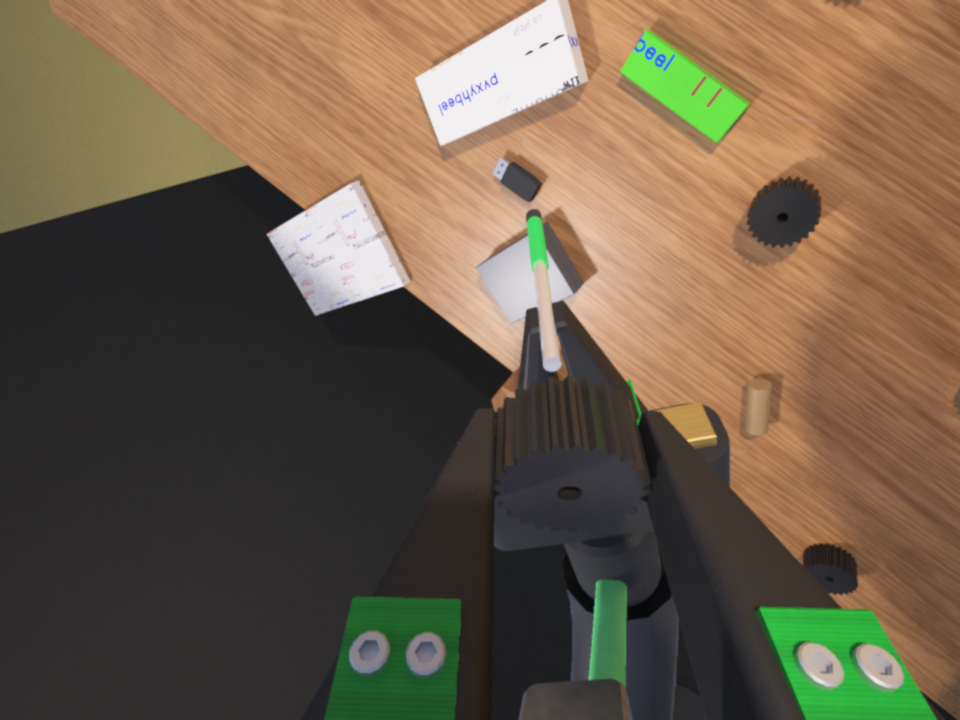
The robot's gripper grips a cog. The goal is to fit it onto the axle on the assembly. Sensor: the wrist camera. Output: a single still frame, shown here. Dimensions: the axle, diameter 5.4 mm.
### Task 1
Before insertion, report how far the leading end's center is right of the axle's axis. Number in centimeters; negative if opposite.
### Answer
0.09
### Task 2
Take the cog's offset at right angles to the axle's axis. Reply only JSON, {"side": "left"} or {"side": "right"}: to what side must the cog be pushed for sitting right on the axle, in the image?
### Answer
{"side": "left"}
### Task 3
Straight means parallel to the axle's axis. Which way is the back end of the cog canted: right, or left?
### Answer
It's canted left.
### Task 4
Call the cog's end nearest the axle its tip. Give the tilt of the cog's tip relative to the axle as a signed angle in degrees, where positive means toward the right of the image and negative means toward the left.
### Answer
+2°
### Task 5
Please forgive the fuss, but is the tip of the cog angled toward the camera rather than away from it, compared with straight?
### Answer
Yes
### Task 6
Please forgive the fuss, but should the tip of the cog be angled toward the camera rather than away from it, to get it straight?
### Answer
No
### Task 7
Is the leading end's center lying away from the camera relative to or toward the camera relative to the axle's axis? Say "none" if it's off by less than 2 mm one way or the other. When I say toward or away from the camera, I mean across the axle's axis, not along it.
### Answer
none
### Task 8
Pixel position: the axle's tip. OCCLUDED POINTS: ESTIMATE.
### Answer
(552, 364)
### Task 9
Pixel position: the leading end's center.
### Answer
(563, 424)
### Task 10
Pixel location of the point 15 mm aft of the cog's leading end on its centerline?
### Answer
(568, 473)
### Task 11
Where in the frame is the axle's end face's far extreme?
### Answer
(553, 371)
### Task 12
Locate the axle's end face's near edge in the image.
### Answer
(551, 357)
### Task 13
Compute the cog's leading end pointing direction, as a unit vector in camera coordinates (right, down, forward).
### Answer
[0.06, -0.68, 0.73]
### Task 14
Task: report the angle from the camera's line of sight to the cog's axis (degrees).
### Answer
50
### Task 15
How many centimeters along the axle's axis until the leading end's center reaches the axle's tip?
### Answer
2.38 cm
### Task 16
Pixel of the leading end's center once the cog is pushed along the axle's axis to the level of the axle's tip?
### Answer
(555, 365)
